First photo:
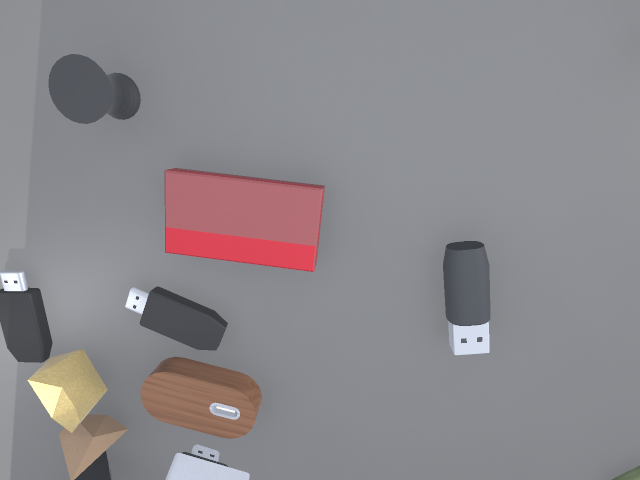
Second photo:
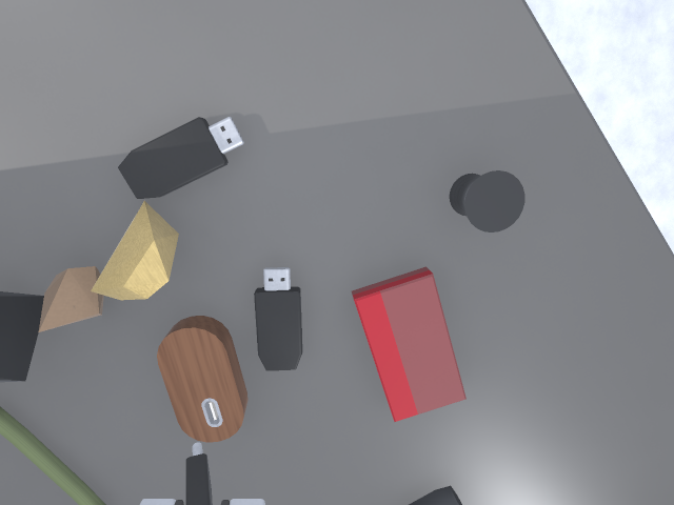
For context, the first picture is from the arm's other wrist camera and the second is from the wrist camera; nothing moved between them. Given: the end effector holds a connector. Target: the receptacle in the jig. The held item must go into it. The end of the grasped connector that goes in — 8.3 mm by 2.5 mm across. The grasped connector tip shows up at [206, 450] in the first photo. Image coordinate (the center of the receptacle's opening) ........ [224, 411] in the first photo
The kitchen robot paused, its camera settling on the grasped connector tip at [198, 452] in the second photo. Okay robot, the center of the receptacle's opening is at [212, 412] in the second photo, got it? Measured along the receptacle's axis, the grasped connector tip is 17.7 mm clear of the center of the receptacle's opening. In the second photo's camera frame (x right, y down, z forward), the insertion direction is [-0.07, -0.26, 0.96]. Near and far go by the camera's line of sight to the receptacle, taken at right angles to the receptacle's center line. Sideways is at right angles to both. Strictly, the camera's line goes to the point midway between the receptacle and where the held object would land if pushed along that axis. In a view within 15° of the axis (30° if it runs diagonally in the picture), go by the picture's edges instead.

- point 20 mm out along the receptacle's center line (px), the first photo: [202, 456]
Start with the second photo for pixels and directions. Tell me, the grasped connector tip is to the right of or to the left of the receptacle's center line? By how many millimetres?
right, 0.1 mm
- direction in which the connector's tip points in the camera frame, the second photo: [-0.33, -0.37, 0.87]
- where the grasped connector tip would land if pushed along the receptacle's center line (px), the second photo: [212, 413]
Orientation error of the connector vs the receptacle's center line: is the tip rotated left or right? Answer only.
left
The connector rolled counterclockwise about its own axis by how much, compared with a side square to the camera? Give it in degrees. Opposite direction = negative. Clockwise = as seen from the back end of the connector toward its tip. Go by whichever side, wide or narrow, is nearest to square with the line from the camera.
4.1
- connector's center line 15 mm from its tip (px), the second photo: [199, 500]
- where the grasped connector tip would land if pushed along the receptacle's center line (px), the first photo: [225, 411]
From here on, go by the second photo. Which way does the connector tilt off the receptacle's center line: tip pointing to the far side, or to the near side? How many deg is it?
near side, 1.8°
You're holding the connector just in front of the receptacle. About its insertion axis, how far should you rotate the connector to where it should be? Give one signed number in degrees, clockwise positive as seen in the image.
-10.7°
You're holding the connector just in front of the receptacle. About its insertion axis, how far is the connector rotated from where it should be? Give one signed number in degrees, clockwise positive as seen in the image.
+10.7°
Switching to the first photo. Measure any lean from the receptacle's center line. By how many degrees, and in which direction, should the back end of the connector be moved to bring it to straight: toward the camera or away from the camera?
15.4°, away from the camera
